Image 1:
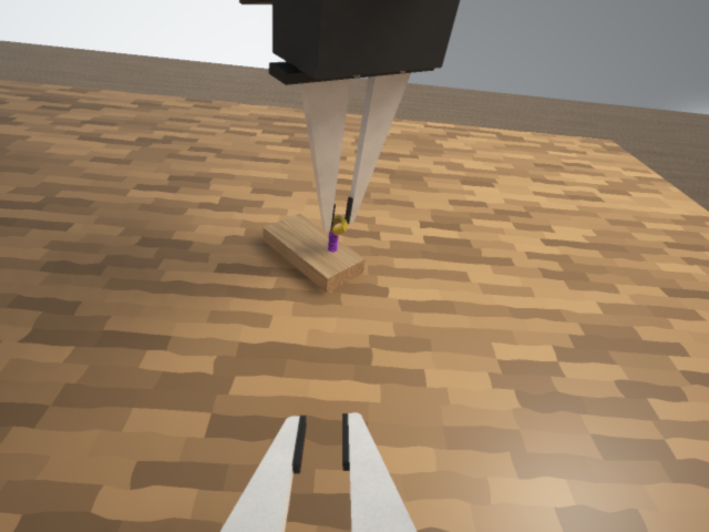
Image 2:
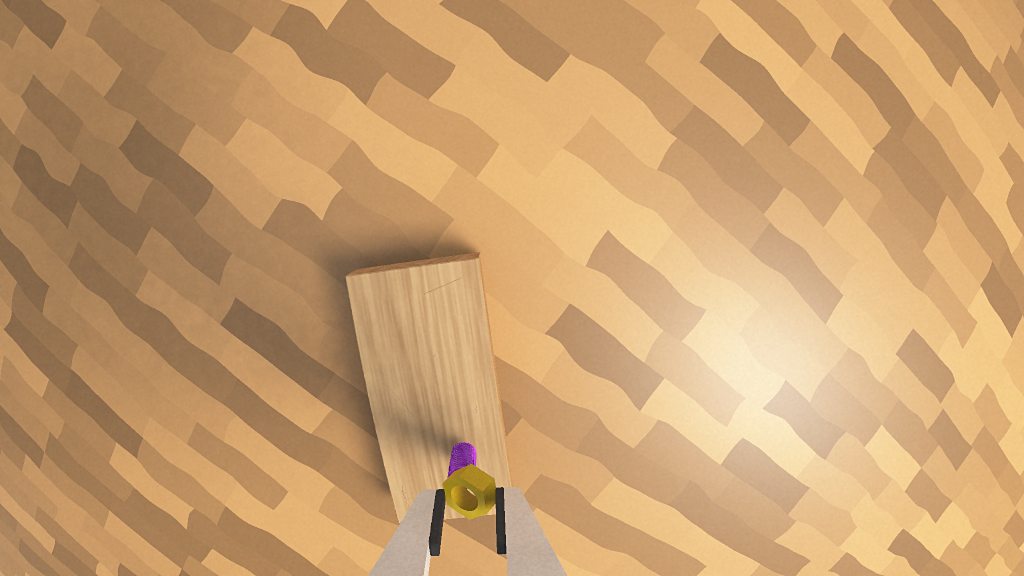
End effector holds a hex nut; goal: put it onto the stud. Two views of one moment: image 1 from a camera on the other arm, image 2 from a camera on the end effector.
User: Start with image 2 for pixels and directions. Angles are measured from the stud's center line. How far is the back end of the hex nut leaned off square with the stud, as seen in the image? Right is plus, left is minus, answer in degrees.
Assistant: -27°
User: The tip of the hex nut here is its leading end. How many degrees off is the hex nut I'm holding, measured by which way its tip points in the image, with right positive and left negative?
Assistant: 27°
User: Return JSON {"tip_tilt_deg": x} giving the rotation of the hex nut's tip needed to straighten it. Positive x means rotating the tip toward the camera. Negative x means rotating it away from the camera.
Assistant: {"tip_tilt_deg": -11}
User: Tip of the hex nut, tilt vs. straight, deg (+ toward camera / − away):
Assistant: 11°
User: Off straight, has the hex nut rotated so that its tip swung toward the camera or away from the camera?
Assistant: Toward the camera
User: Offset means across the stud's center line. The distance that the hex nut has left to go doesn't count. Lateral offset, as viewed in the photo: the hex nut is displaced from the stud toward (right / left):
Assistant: Right
